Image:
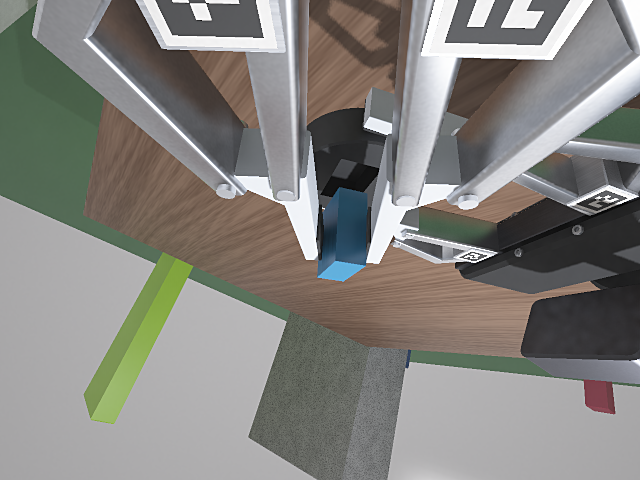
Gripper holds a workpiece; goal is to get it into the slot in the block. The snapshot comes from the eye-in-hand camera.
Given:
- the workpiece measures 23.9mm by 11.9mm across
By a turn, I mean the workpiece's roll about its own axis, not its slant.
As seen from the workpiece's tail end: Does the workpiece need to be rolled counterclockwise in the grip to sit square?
yes
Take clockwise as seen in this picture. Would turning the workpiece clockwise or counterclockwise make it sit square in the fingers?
counterclockwise
